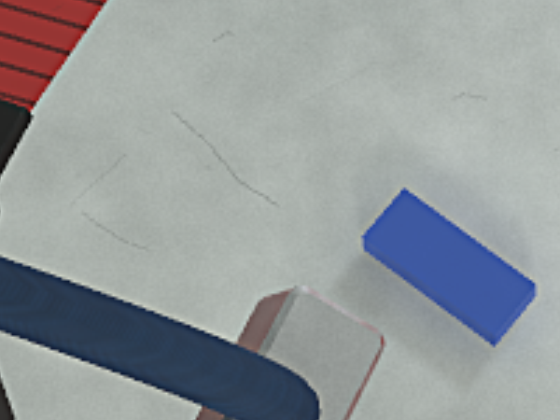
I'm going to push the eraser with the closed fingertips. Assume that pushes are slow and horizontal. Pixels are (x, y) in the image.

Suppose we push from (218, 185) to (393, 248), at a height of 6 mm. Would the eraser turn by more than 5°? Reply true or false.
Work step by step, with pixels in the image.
In the image, it goes mostly right.
The center of mass is at (449, 266).
The push's line passes through the center of mass.
Pushing right, through the center of mass, slides it with almost no turn.
Answer: false
